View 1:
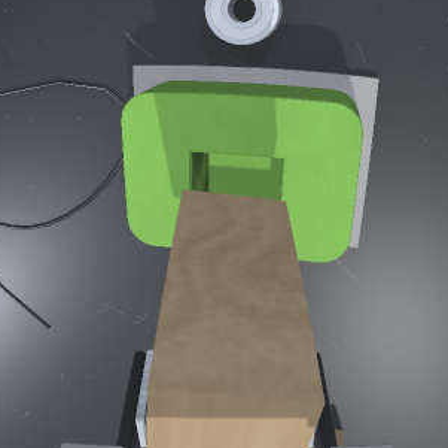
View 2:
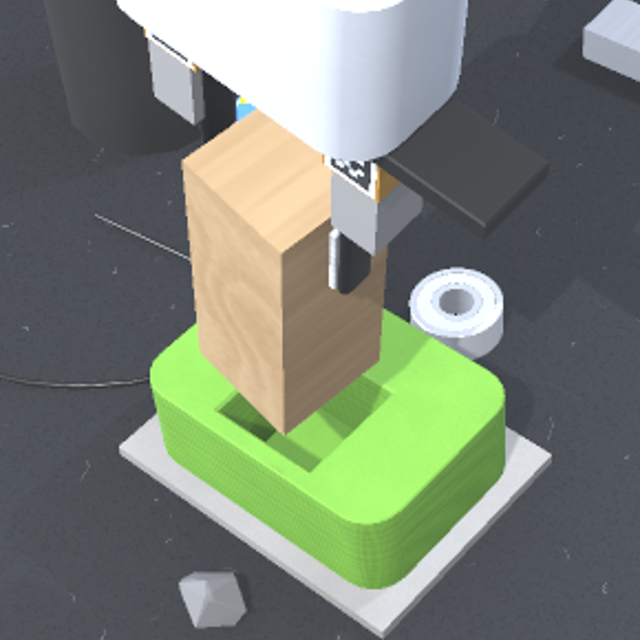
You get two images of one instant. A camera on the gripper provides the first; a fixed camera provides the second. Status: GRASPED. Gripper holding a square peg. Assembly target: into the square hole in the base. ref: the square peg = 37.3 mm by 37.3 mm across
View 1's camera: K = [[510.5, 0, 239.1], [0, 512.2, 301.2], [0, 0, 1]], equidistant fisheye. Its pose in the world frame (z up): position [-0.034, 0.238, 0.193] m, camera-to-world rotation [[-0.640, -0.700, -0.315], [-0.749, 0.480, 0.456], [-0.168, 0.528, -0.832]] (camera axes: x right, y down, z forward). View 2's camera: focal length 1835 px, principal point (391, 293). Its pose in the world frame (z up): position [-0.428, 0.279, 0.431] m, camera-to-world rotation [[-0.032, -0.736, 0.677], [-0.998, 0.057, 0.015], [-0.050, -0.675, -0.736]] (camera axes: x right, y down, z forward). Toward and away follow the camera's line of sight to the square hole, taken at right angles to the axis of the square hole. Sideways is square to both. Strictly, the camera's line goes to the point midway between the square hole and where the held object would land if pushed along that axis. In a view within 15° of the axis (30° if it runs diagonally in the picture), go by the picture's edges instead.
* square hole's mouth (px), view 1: (235, 199)
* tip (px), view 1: (228, 239)
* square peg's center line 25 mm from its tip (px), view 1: (227, 277)
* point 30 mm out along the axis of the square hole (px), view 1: (221, 228)
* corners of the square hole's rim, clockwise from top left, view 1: (191, 152), (283, 159), (278, 244), (192, 236)
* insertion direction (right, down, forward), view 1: [0.17, -0.53, 0.83]
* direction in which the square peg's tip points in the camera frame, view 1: [-0.02, -0.60, 0.80]
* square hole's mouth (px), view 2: (305, 400)
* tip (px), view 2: (289, 356)
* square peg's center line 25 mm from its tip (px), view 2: (289, 312)
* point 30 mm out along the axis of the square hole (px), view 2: (296, 335)
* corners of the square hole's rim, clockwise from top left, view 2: (217, 408), (300, 334), (392, 391), (310, 470)
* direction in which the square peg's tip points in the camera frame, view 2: [-0.04, 0.53, 0.85]
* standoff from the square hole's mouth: 27.4 mm
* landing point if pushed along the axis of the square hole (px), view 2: (297, 415)
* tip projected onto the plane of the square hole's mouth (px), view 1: (240, 212)
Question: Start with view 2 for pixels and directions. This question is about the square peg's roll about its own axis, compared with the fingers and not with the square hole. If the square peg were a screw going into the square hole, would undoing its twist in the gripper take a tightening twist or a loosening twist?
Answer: It would take a loosening twist of 7 degrees.
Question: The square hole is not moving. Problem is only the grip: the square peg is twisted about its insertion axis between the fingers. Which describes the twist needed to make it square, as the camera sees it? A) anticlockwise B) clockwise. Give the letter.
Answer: A
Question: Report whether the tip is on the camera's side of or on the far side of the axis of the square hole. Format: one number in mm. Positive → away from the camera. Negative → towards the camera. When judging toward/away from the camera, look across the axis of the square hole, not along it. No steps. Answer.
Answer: -5.4
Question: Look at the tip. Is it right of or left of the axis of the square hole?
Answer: left
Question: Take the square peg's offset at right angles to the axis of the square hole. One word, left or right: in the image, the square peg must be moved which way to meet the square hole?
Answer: right
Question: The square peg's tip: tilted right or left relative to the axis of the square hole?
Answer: left
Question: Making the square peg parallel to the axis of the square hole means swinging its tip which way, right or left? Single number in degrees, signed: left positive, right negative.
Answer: -4
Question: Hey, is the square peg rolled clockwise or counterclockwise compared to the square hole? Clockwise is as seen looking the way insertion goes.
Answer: clockwise
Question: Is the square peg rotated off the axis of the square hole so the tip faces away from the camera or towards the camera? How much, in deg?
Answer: 11 degrees away
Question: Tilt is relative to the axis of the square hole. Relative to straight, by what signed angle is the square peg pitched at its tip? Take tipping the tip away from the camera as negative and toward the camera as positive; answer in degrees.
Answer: -11°
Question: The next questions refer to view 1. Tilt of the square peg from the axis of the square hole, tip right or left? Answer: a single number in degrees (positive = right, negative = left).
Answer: -12
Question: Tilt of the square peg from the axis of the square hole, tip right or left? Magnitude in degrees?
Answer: 12 degrees left
